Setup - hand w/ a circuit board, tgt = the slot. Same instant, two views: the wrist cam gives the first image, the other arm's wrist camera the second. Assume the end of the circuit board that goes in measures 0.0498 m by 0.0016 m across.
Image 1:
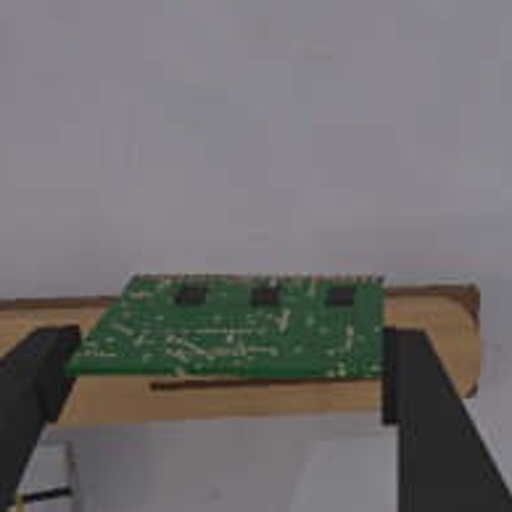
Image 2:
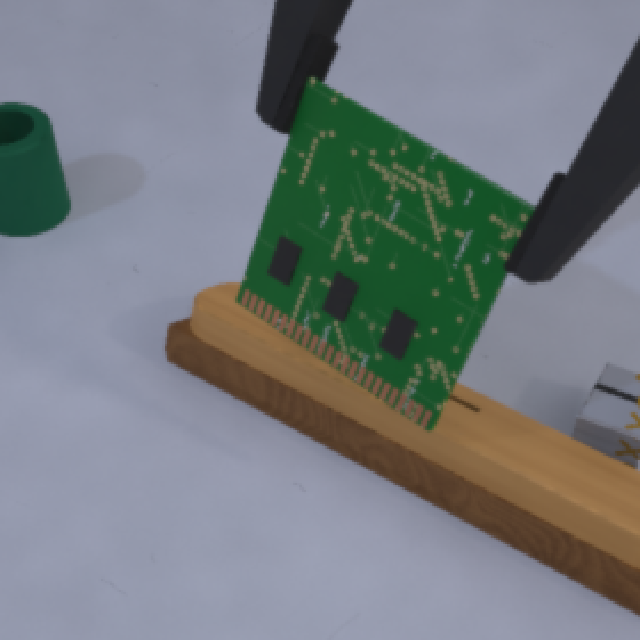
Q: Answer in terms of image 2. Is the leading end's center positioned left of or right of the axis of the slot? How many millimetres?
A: 10.2 mm left

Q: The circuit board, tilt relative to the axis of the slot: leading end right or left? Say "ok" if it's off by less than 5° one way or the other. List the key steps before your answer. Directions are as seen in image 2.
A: Leading end at [331, 364]
30 mm back along its center line: [385, 228]
If it were straight, that would be at [365, 220]
The difference has a component of 21.2 px right
At about 5.44 px/mm, that's 21.2 / 5.44 = 3.9 mm
Its rear end leans asin(3.9 / 30) = 7° that way, so its leading end points left
So: left

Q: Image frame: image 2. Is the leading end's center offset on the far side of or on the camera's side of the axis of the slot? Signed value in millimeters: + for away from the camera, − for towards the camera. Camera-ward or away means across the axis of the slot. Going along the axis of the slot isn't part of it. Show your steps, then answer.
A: Image 2: leading end at [331, 364], slot at [381, 362]
Image 1: leading end at [259, 278], slot at [269, 381]
Let g be the gap along the axis, d the offset away from image 2's camera, and s the offset to the right in image 2
s ≈ -10.2 mm
In image 2 it looks -2.9 mm out along the axis: 0.91 g + 0.42 d + 0.01 s = -2.9
In image 1 it looks -20.5 mm out along the axis: 0.37 g + 0.83 d + 0.41 s = -20.5
Solving: g = 7.6 mm, d = -23.0 mm
So: -23.0
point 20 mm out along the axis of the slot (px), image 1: [271, 419]
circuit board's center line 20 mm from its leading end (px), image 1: [246, 313]
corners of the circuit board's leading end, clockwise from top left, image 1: [137, 274], [381, 275], [381, 283], [138, 281]
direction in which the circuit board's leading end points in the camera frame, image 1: [0.00, -0.32, 0.95]
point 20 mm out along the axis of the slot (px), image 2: [404, 278]
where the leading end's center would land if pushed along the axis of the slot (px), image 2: [323, 397]
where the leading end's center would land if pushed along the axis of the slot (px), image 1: [259, 268]
